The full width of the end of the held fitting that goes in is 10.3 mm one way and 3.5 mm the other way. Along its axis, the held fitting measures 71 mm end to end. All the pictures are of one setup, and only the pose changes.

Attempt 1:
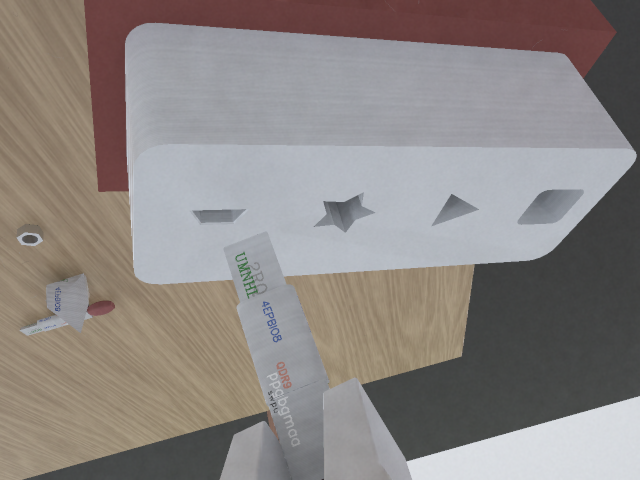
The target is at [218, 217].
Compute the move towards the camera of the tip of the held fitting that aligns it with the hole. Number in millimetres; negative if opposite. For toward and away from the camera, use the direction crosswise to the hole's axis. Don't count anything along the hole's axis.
1

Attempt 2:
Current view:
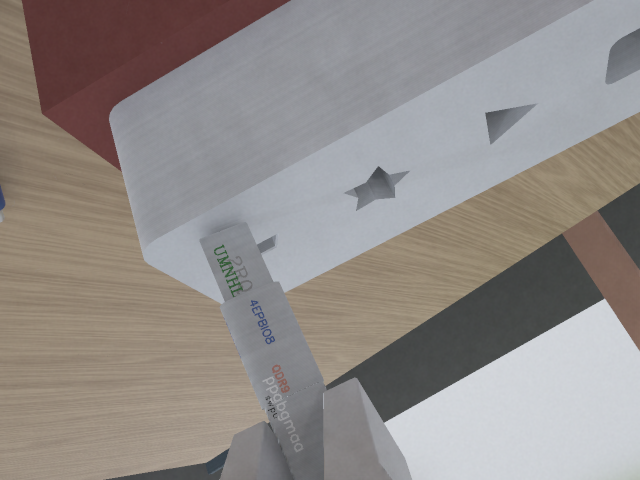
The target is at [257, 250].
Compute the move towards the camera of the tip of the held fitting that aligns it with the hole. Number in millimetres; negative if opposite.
-13

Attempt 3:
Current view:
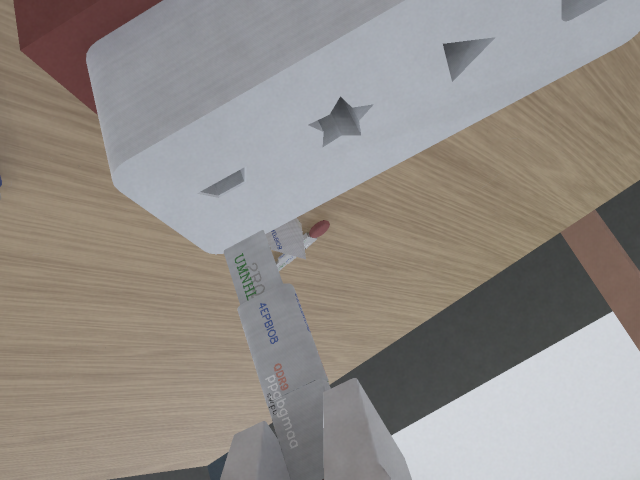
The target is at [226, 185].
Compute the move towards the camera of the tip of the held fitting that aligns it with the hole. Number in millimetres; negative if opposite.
0

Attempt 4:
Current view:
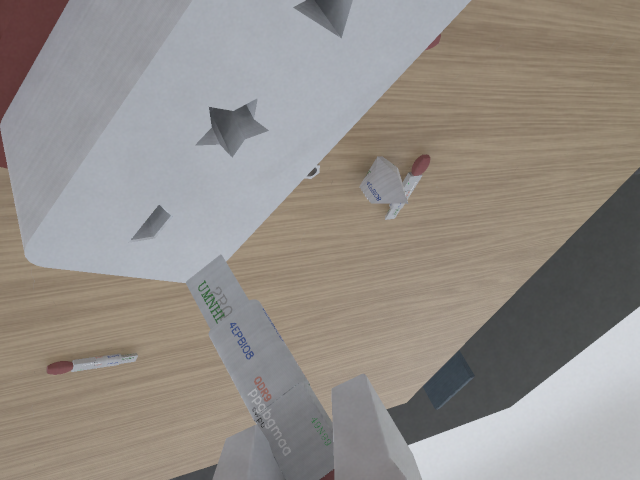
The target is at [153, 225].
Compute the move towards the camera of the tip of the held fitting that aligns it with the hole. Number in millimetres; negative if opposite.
7

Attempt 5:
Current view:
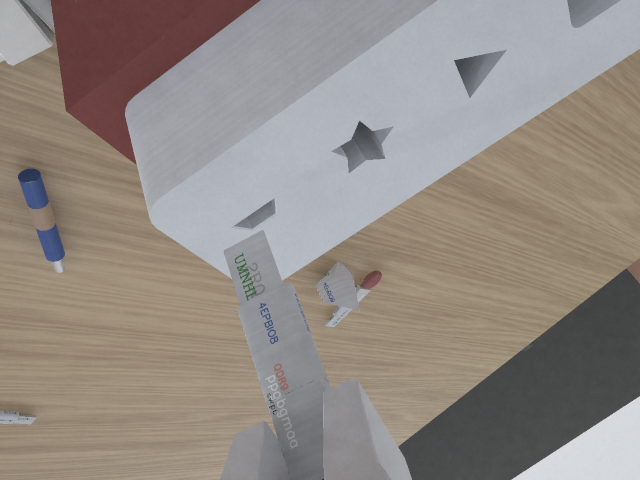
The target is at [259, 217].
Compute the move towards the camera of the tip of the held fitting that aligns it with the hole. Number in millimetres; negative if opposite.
-7

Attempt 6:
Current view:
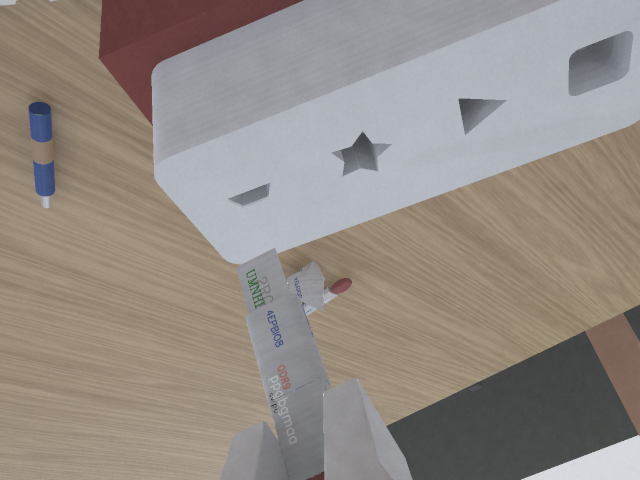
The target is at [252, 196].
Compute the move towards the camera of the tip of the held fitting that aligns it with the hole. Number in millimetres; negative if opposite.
-4

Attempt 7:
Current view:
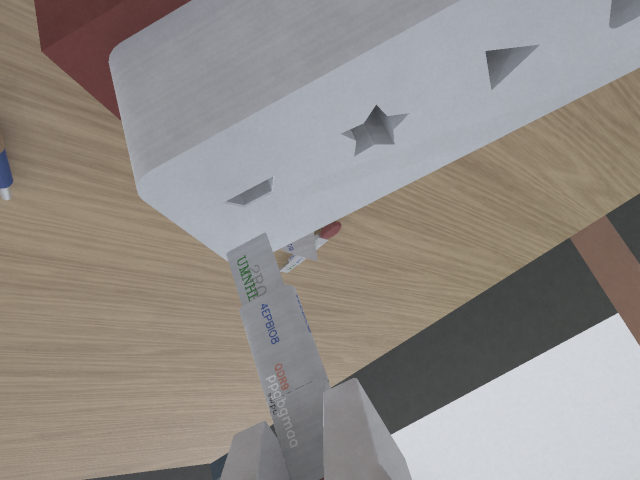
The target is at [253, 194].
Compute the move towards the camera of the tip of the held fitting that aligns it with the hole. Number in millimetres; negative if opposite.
5
